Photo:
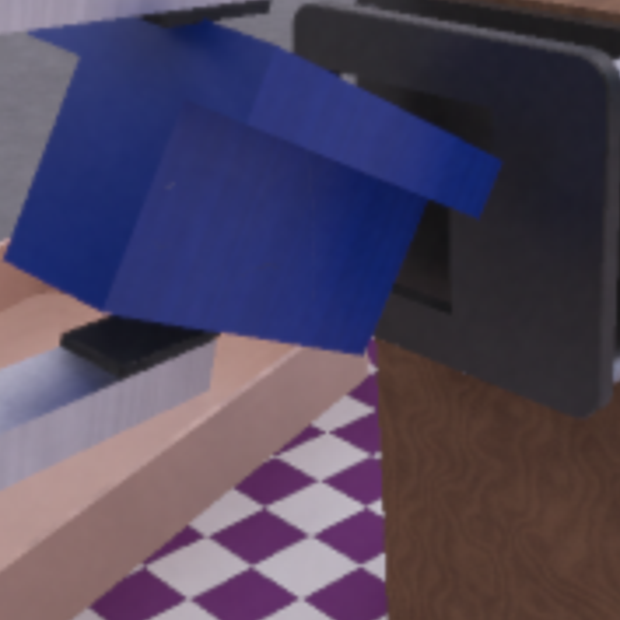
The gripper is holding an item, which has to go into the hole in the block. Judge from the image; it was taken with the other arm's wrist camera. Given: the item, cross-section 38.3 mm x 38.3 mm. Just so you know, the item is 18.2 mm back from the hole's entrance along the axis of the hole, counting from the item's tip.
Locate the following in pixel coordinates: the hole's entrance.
[407, 197]
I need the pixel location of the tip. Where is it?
[363, 230]
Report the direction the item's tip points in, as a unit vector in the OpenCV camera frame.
[0.47, 0.10, 0.88]
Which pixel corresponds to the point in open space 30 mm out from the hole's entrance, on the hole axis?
[282, 244]
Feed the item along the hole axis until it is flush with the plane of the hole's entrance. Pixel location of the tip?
[437, 202]
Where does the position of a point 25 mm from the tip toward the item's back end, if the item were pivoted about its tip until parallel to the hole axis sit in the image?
[248, 274]
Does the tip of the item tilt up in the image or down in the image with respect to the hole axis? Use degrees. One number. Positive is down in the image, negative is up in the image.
19
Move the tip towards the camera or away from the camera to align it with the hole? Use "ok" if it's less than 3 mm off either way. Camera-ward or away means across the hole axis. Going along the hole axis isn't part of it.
away
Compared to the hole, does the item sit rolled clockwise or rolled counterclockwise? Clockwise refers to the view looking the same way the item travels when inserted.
clockwise
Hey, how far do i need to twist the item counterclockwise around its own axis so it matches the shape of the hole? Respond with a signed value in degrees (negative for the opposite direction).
8
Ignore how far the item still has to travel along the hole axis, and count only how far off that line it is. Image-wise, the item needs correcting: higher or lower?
Higher
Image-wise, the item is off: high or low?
Low
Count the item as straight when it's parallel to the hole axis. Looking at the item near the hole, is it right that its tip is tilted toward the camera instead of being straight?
No
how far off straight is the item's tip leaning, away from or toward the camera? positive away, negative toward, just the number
+26°
